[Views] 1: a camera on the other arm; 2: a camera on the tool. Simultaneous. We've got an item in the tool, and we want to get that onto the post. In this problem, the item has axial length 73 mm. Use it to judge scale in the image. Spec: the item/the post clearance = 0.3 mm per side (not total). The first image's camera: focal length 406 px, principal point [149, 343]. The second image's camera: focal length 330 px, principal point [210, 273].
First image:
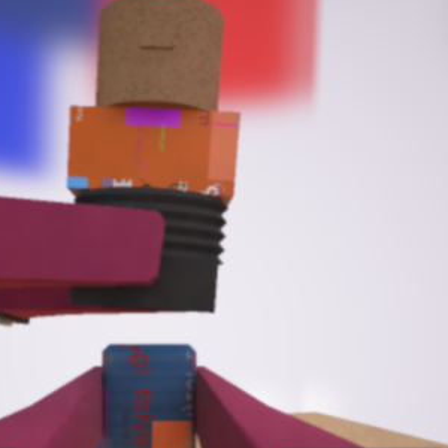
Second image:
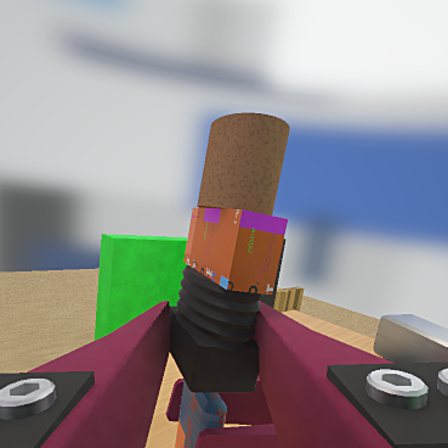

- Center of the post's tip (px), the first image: [149, 343]
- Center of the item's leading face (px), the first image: [144, 308]
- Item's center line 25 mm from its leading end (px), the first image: [149, 214]
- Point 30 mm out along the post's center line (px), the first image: [149, 230]
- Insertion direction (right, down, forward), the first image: [0.00, 1.00, 0.03]
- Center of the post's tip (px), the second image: [205, 385]
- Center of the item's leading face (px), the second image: [204, 363]
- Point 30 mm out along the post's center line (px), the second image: [218, 302]
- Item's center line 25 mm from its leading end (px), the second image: [217, 288]
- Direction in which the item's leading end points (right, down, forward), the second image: [-0.18, 0.97, 0.15]
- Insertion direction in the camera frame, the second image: [-0.14, 0.96, 0.23]
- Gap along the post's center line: 9.5 mm
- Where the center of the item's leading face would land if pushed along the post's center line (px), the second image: [200, 388]
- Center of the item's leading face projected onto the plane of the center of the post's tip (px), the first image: [144, 343]
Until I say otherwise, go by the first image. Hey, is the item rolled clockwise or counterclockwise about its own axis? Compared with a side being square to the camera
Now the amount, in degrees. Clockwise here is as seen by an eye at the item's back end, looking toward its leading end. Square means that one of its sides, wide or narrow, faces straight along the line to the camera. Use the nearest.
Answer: 4° clockwise
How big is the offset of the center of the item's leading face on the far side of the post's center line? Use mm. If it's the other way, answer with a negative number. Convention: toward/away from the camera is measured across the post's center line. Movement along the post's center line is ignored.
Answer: 2.5
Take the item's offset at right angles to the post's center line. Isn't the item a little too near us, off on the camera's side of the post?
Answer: No
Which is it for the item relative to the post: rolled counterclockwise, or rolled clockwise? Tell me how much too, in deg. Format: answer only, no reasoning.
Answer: 3° clockwise
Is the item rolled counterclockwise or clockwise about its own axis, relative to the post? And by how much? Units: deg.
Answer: 3° clockwise
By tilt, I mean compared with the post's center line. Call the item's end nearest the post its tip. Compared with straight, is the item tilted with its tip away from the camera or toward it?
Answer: It's tilted with its tip away from the camera.
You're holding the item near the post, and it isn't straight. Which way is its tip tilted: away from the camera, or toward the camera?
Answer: away
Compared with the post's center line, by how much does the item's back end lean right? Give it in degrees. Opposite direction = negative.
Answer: 4
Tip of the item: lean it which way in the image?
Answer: Right
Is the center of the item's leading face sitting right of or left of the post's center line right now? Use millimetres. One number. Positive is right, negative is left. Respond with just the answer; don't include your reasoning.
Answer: -1.4
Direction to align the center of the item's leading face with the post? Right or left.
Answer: Right
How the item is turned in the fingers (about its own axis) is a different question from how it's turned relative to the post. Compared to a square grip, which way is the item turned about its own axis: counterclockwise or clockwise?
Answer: Counterclockwise
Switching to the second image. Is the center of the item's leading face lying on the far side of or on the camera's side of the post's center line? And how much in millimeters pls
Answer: 2.4 mm to the camera's side
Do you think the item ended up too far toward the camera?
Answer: Yes
